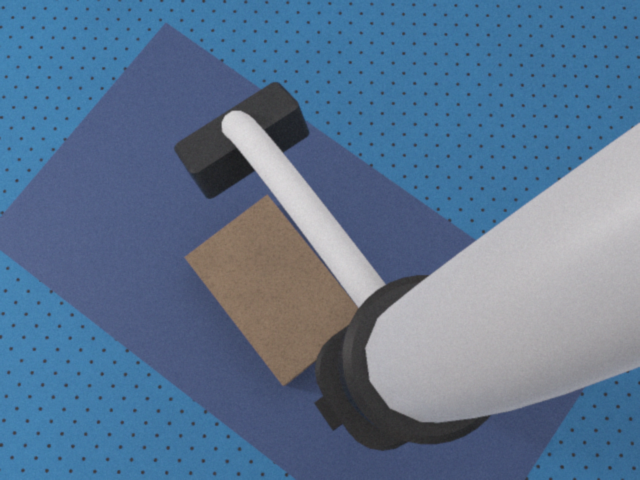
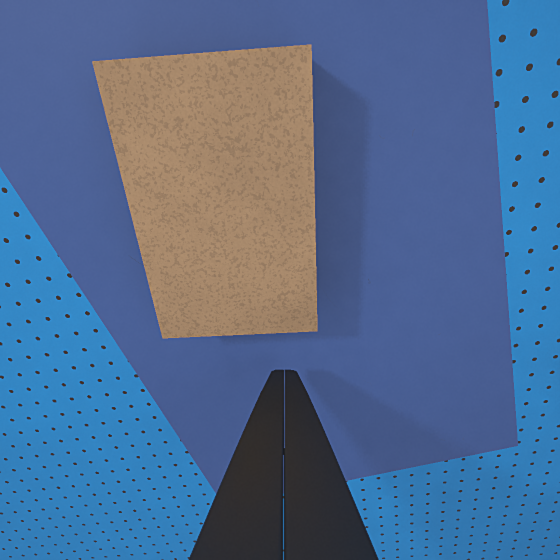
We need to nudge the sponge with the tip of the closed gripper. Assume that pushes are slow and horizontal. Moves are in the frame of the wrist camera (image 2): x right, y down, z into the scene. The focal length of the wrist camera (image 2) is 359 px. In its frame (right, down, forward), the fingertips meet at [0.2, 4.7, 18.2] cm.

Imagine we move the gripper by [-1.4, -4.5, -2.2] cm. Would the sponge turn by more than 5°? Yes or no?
No

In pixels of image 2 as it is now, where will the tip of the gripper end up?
[252, 285]

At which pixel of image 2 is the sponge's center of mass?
[228, 207]

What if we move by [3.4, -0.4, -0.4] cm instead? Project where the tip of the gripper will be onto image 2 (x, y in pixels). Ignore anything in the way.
[351, 367]

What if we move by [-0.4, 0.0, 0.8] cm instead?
[276, 368]

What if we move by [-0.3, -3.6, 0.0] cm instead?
[278, 301]

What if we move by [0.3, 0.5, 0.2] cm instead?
[290, 380]

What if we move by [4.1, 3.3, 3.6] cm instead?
[351, 412]

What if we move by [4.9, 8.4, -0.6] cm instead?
[384, 548]
